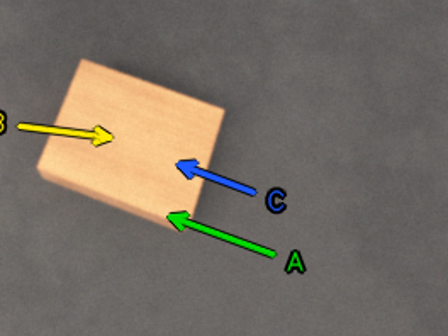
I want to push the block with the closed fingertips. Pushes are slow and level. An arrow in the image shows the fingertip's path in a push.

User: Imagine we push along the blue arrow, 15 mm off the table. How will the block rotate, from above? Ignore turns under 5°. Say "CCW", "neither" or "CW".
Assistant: neither
